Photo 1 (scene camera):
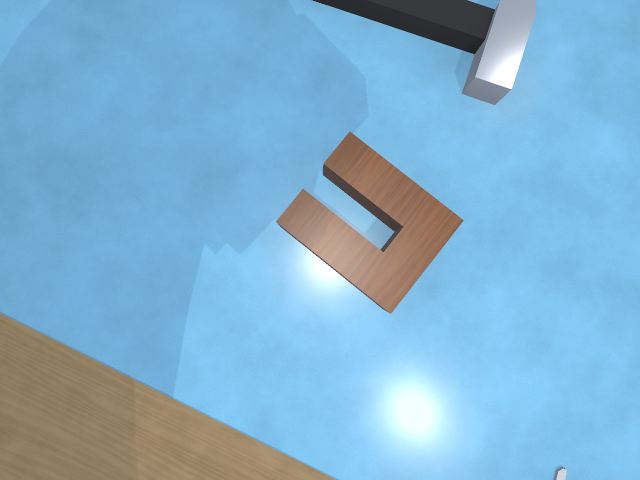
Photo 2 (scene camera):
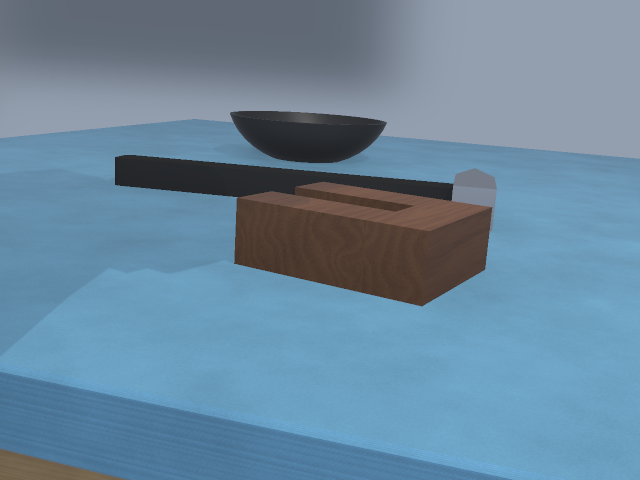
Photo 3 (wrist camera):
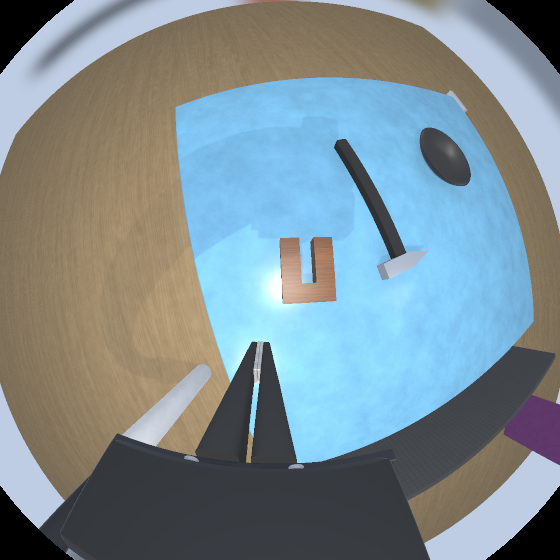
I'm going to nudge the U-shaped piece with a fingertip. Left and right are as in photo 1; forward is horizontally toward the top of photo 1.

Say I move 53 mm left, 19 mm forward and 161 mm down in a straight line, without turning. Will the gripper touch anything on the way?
No
